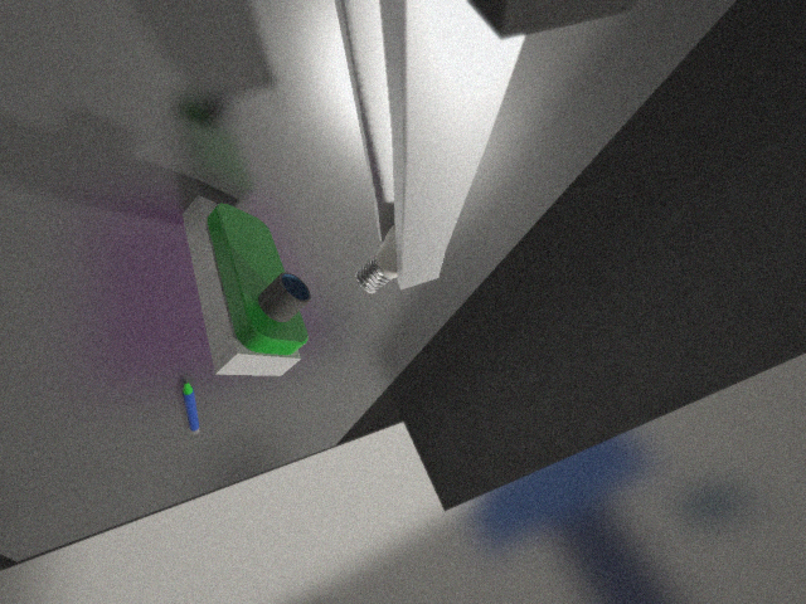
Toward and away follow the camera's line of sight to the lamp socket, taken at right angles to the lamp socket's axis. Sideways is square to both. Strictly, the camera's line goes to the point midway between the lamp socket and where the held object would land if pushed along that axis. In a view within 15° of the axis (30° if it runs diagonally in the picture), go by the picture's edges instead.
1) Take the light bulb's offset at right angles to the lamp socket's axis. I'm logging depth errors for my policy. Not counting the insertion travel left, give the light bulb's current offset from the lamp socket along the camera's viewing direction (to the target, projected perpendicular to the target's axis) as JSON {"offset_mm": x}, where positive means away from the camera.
{"offset_mm": 16.7}
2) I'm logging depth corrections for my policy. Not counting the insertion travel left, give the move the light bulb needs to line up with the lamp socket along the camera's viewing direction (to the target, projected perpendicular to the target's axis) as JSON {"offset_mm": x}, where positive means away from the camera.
{"offset_mm": -16.7}
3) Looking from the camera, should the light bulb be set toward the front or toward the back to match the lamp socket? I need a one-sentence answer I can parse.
It should be set toward the front.
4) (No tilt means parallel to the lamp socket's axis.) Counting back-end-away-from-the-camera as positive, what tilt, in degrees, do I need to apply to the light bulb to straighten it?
5 degrees
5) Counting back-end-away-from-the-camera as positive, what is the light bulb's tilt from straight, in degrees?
-5 degrees
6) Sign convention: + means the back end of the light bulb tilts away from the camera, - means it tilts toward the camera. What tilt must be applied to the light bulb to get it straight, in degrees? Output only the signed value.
+5
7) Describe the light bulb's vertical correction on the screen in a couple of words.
Move it up
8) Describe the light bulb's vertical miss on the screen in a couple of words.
Too far down
